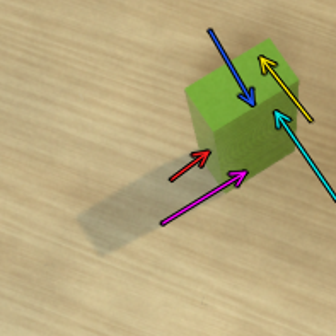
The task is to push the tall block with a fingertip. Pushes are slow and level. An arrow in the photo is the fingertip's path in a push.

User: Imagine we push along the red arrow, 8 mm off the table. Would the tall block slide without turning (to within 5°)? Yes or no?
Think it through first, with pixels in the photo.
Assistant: The push goes from [171, 179] to [207, 152].
In the photo, it goes mostly right.
The center of mass is at [245, 122]. Projected to the push's height, it's at [247, 149].
The push's line passes above the center of mass.
Pushing right, above the center of mass, turns it clockwise.
Answer: No
